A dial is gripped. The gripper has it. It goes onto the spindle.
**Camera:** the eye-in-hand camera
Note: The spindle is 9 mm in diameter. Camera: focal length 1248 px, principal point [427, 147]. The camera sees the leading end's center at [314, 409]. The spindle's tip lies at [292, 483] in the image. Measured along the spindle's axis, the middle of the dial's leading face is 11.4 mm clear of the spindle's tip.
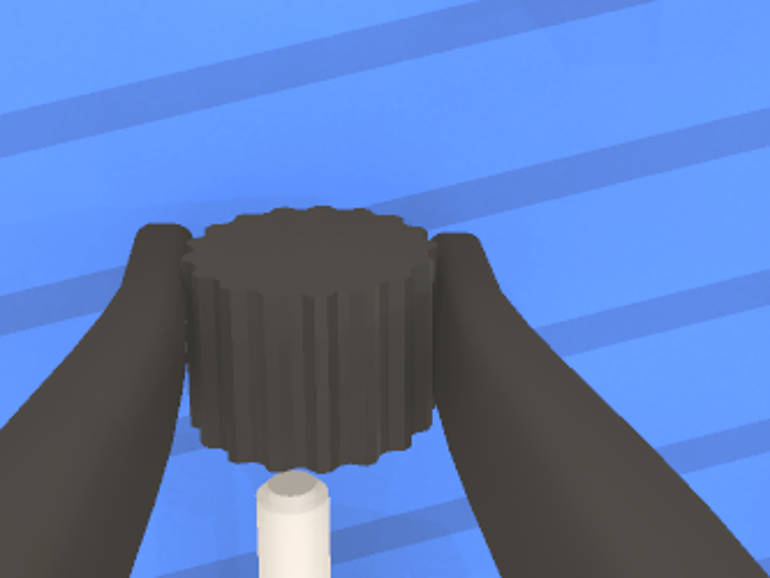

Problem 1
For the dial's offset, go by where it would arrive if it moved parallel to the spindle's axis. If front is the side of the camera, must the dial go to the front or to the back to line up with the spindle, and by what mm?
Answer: To the back, 3 mm.
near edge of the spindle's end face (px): [292, 496]
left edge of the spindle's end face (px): [268, 484]
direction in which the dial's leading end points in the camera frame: [-0.01, 0.96, 0.29]
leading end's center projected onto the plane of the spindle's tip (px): [316, 493]
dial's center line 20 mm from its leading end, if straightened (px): [310, 252]
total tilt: 0°
